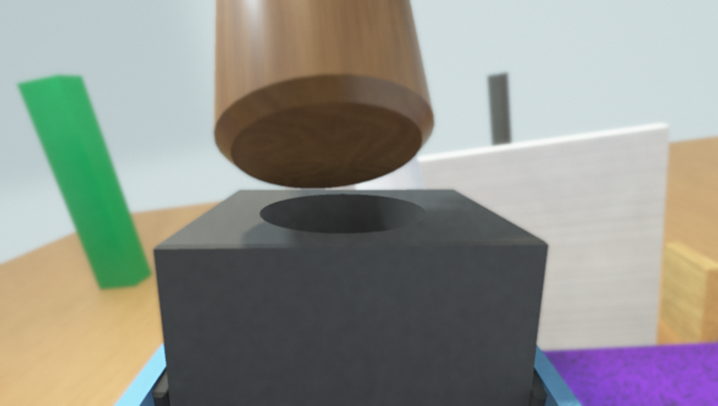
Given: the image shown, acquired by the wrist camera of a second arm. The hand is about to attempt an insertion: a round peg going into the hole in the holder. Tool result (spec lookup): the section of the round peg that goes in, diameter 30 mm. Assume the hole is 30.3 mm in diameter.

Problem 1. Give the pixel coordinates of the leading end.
(329, 155)
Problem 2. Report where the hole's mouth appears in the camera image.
(343, 209)
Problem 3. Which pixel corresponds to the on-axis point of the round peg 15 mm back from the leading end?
(320, 66)
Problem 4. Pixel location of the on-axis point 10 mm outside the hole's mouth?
(343, 155)
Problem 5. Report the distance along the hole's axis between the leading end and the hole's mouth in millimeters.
11.3 mm
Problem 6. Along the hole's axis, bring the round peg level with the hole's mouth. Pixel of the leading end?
(329, 233)
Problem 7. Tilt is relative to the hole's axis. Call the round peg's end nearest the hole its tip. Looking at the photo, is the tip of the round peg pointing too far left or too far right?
It's pointing too far right.
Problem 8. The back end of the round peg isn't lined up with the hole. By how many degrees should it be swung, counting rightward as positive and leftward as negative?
+5°
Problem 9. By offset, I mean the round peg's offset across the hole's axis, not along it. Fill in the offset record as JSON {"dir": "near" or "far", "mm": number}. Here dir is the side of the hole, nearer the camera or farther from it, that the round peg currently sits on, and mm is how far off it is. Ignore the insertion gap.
{"dir": "near", "mm": 14.9}
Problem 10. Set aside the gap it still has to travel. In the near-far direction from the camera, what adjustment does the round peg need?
Move it farther from the camera.
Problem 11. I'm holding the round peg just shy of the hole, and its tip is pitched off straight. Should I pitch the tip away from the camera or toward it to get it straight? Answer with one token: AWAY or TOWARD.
AWAY
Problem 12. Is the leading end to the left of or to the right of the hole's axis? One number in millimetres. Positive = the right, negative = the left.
-2.2
